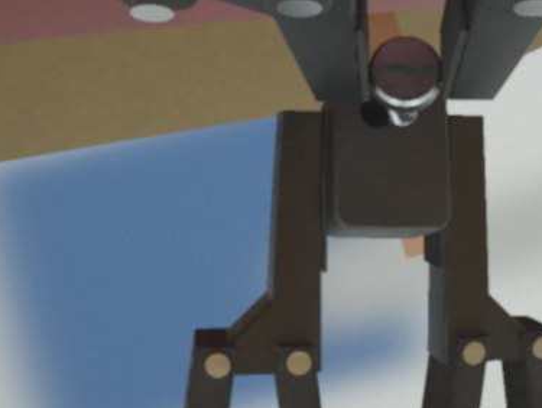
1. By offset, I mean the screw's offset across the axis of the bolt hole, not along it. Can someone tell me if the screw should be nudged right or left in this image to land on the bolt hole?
It should be nudged left.
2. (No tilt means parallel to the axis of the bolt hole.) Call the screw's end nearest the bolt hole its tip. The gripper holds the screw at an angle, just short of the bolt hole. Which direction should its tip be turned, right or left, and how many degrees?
Left, 14 degrees
